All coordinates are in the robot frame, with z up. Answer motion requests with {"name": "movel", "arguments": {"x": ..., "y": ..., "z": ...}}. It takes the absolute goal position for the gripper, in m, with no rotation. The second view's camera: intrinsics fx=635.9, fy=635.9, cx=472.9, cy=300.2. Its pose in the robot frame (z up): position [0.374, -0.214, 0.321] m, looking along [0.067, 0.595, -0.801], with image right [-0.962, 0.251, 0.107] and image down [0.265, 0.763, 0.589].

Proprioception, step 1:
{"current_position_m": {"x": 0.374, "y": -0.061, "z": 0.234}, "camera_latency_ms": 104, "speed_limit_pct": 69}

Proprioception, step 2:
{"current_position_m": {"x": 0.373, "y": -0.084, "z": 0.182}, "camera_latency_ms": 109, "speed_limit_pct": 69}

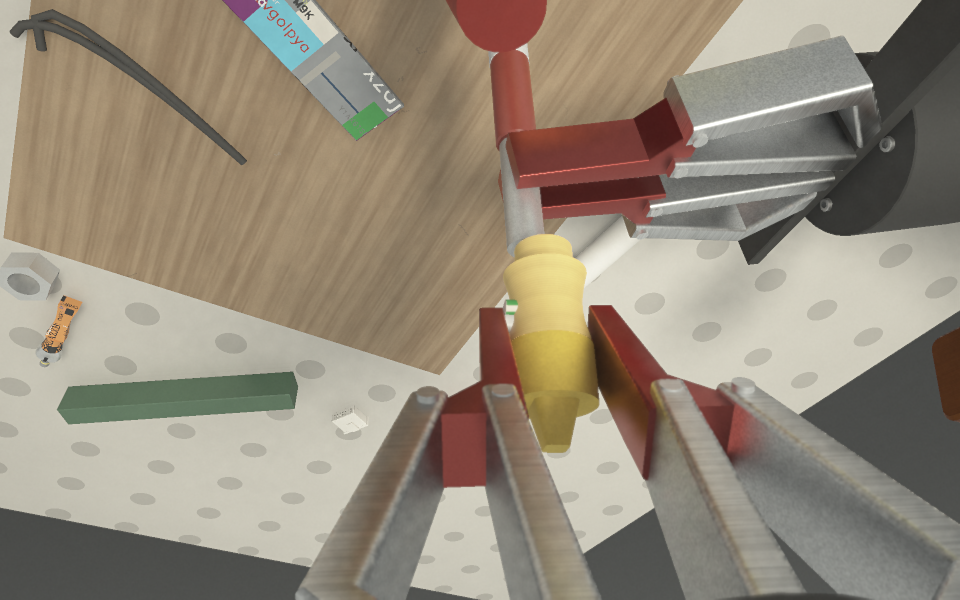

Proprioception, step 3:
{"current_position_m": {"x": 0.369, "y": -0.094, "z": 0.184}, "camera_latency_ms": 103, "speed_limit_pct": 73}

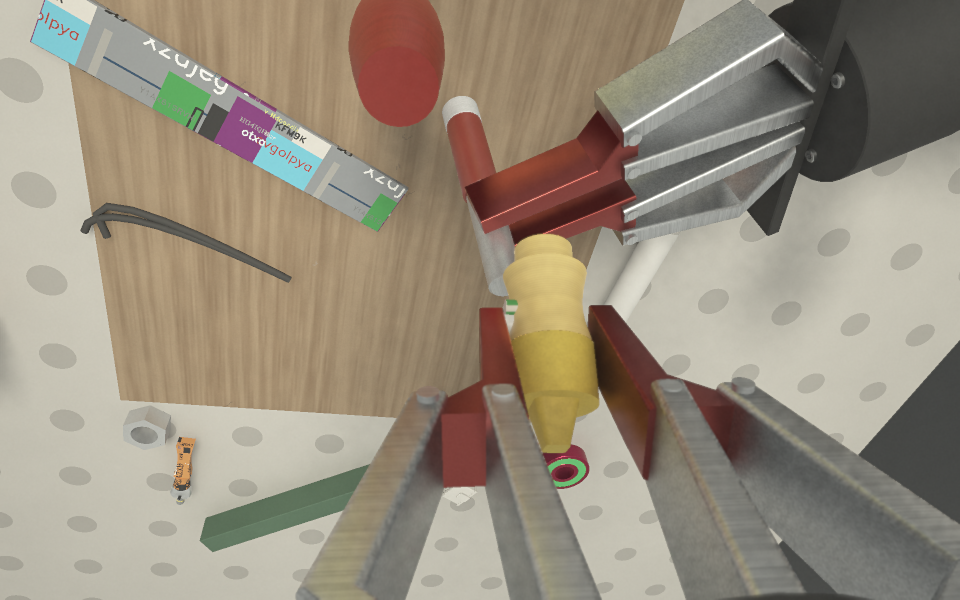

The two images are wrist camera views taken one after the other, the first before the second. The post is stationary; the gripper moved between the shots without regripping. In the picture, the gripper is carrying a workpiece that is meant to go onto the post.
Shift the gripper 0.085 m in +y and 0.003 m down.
{"name": "movel", "arguments": {"x": 0.369, "y": -0.009, "z": 0.181}}

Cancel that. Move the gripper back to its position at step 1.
{"name": "movel", "arguments": {"x": 0.374, "y": -0.061, "z": 0.234}}
